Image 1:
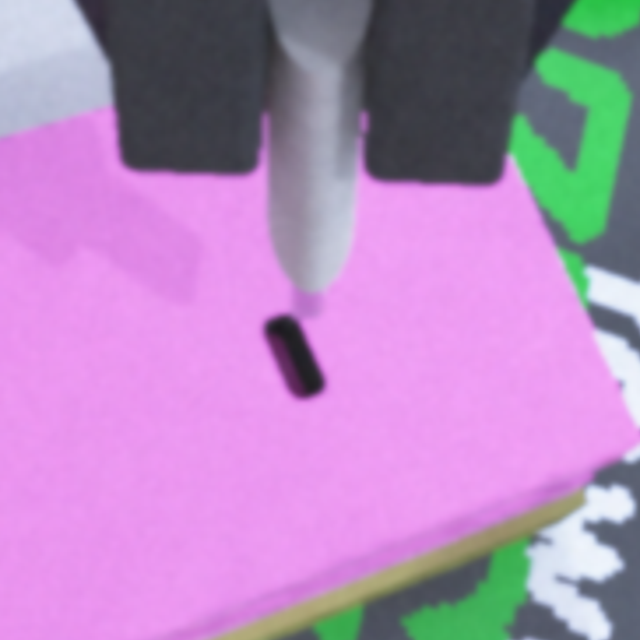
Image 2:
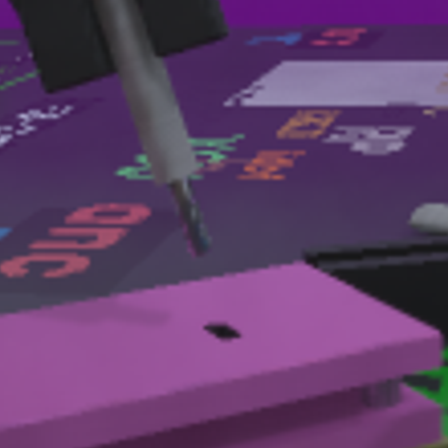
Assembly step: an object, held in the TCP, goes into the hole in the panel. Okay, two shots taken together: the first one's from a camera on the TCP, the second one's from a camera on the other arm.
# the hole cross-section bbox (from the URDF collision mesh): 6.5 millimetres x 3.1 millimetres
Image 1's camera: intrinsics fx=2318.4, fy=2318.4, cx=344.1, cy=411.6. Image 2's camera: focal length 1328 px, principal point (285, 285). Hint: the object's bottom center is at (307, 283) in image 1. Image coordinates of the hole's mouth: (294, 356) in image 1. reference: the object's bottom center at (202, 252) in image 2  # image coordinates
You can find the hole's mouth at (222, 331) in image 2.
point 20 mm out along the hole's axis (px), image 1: (386, 251)
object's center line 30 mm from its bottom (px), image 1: (318, 14)
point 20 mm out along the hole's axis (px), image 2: (214, 171)
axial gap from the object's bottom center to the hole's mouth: 0.97 cm
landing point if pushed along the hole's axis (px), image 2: (206, 327)
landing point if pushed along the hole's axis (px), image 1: (266, 332)

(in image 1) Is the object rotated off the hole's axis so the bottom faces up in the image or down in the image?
down

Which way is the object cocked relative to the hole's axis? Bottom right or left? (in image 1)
right

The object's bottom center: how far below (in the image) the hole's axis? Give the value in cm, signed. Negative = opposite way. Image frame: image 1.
-0.16

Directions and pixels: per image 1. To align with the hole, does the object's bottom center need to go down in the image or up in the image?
down

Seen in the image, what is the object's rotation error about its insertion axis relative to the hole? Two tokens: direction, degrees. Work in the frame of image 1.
clockwise 25.4

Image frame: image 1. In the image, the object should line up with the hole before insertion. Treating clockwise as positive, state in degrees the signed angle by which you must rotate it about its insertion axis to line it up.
-25.4°

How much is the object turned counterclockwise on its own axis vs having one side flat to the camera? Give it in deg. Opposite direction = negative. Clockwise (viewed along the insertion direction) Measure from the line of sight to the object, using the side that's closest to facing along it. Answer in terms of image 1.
+2.6

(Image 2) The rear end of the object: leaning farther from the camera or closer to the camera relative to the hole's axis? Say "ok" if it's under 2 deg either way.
farther

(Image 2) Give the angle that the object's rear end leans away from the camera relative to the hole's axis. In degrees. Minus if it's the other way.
+7.8
